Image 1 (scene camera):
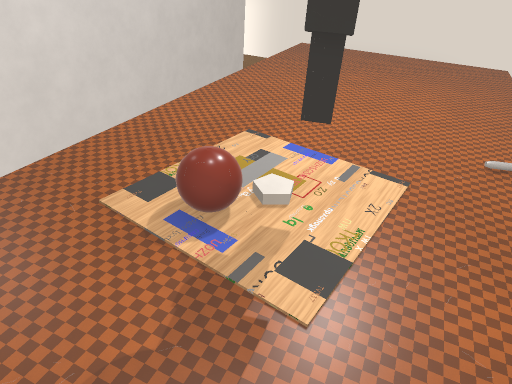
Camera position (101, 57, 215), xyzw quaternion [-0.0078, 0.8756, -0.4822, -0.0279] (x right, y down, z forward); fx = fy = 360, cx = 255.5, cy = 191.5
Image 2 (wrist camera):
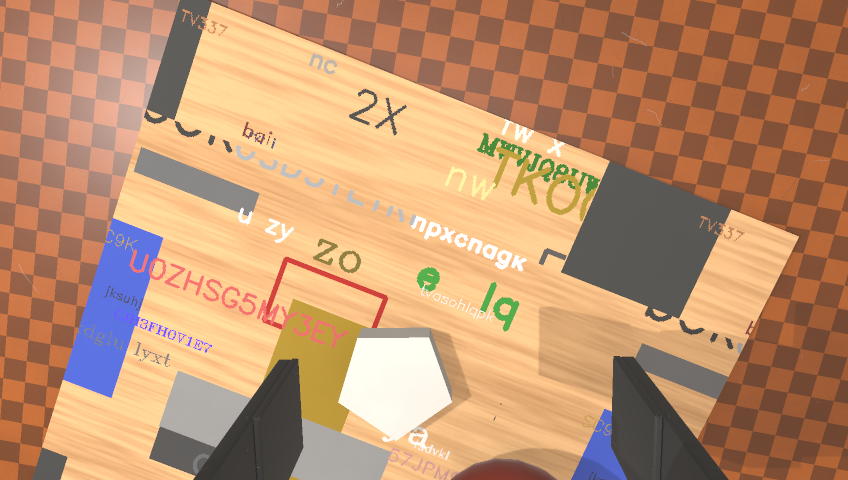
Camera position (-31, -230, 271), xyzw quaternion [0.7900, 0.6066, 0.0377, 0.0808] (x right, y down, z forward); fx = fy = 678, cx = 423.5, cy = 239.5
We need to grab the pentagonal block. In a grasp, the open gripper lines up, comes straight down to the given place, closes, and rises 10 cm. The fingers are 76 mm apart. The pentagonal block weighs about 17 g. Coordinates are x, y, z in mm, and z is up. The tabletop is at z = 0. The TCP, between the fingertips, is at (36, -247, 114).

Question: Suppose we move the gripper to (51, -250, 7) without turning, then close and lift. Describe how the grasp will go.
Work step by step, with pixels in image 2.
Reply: Open fingertips: (361, 333) and (549, 331)
Their height above the table: 7 mm
Way in: a finger hits the pentagonal block at (360, 364).
Answer: A finger hits the pentagonal block on the way in.

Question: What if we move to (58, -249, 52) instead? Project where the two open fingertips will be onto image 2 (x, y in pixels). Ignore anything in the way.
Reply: (354, 390) and (577, 388)

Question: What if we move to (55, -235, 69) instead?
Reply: (383, 391) and (626, 389)

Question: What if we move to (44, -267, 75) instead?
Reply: (274, 389) and (521, 387)

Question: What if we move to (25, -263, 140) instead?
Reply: (187, 426) and (552, 425)
